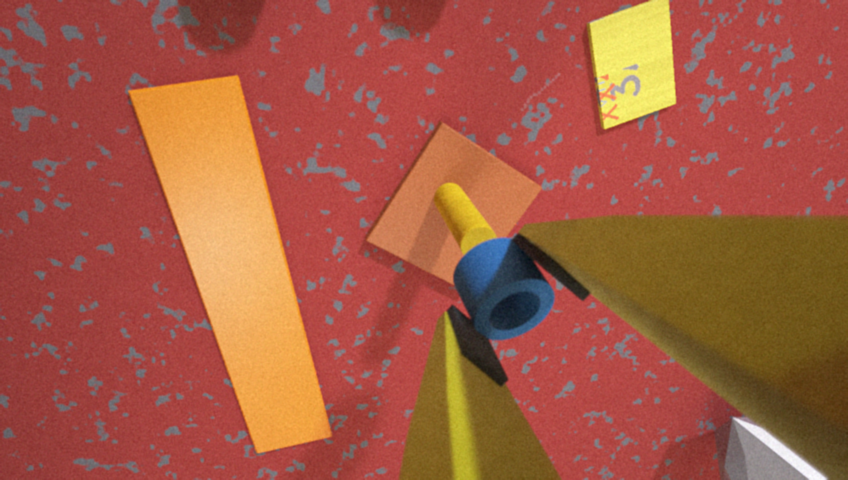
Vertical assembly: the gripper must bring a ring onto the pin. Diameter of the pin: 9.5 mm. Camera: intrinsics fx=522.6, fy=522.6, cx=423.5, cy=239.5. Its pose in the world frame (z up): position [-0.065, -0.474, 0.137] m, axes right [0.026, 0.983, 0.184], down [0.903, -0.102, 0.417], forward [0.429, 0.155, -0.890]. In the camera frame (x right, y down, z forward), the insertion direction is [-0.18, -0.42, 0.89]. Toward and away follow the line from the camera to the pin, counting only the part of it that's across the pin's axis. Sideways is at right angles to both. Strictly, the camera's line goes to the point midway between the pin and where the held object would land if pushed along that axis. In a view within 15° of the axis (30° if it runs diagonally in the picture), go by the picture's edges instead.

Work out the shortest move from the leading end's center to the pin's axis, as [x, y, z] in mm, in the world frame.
[-0.7, 0.7, 0.0]
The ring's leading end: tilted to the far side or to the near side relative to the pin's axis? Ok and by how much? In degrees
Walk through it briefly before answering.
If it were straight, the ring would be seen about 33° from end-on
It's seen about 50° from end-on
Its back end leans 50 - 33 = 17° to the far side, so its leading end points to the near side
=> 17 deg to the near side
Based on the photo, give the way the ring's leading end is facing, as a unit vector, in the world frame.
[-0.26, -0.11, -0.96]
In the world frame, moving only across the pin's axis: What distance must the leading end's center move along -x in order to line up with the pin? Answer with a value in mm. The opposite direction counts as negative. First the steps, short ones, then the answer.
Move right ≈ 0.9 mm, along [-0.50, 0.87, 0.00]
Move to the far side ≈ -0.2 mm, along [0.87, 0.50, 0.00]
x: 0.9 × -0.5 + -0.2 × 0.87 = -0.6 mm
=> 0.6
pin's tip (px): (479, 244)
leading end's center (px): (489, 268)
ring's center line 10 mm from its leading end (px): (507, 298)
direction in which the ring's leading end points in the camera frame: [-0.29, -0.63, 0.72]
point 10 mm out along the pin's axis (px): (491, 262)
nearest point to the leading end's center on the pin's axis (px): (492, 265)
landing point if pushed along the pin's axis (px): (476, 246)
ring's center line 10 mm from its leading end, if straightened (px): (503, 289)
